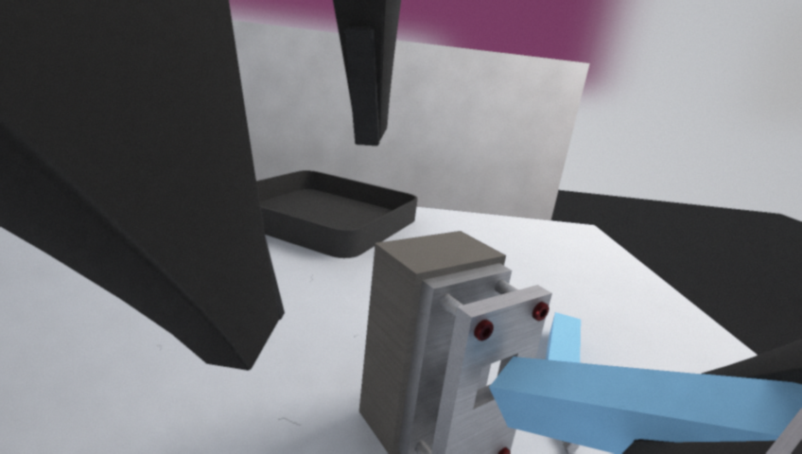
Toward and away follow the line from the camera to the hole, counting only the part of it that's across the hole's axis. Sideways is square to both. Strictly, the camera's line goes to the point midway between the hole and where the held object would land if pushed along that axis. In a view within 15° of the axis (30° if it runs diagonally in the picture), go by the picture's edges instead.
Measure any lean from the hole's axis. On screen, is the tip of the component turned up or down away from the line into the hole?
down
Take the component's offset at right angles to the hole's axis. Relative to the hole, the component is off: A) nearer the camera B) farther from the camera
A
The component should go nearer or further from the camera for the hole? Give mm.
Further, 3.0 mm.
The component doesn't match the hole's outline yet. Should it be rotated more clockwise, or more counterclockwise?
It should be rotated more clockwise.
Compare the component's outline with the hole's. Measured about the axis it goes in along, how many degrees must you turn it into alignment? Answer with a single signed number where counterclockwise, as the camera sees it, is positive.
-19 degrees
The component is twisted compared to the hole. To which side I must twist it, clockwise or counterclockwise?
Clockwise
